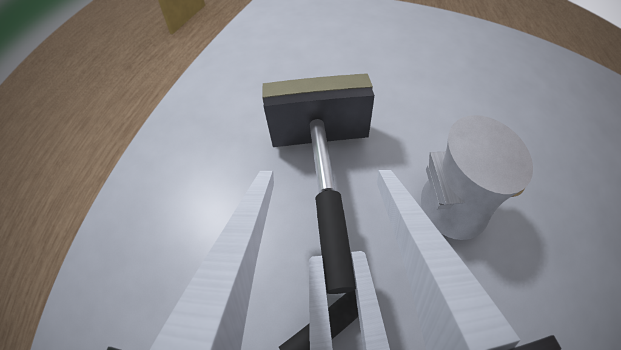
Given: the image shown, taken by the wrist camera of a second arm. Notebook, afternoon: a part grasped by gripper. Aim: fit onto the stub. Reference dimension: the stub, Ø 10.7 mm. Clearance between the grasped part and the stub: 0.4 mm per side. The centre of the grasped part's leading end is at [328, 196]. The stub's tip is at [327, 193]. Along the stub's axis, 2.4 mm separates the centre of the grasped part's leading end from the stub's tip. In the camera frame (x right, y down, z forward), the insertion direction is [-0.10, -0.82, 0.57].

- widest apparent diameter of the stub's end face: 14 px
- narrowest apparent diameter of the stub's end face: 7 px
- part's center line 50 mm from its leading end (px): [338, 274]
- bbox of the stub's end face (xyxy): [320, 189, 334, 197]
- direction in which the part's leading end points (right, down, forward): [-0.09, -0.82, 0.57]
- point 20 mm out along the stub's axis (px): [331, 222]
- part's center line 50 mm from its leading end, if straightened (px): [339, 274]
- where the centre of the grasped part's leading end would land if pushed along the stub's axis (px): [327, 193]
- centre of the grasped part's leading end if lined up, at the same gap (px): [327, 196]
